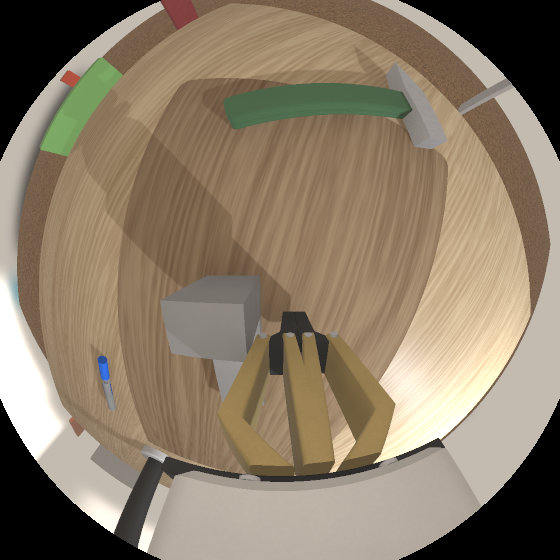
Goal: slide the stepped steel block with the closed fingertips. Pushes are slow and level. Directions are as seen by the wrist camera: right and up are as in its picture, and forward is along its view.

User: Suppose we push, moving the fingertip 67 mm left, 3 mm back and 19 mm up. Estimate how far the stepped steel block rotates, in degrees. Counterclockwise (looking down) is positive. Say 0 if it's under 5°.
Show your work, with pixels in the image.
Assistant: The push goes from (293, 324) to (210, 301).
In the image, it goes mostly left.
The center of mass is at (228, 333). Projected to the push's height, it's at (233, 324).
The push's line passes above the center of mass.
Pushing left, above the center of mass, turns it counterclockwise.
Answer: 47
